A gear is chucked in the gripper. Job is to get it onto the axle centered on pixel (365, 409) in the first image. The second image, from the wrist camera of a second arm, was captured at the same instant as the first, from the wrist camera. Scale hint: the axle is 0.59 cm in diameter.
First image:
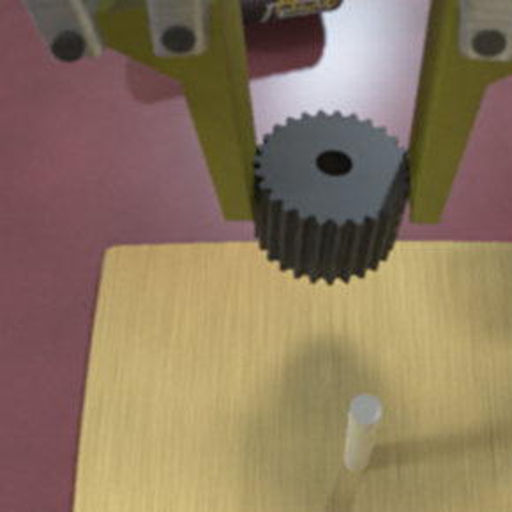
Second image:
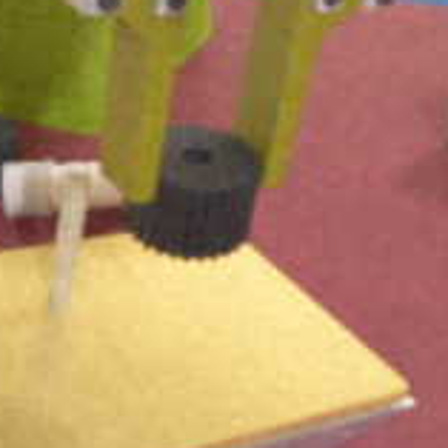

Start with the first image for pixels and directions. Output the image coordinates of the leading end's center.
[325, 225]
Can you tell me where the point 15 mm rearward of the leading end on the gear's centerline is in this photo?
[332, 176]
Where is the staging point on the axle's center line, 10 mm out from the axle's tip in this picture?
[368, 391]
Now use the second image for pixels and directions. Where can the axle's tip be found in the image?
[79, 167]
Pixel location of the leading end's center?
[186, 224]
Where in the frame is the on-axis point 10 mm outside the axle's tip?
[85, 130]
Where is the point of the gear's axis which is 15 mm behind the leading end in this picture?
[195, 169]
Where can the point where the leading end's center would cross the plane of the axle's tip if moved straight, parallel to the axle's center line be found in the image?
[183, 237]
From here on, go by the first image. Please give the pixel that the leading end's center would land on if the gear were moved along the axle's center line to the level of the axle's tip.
[325, 234]
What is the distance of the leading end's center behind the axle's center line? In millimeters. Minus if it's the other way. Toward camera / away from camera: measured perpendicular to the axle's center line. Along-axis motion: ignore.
+37.3
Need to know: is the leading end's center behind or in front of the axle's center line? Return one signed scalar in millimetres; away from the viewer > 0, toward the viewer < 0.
+37.3
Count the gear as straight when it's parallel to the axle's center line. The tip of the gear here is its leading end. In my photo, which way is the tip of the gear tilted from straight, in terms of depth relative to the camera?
Toward the camera
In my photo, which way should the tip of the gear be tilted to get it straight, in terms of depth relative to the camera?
Away from the camera
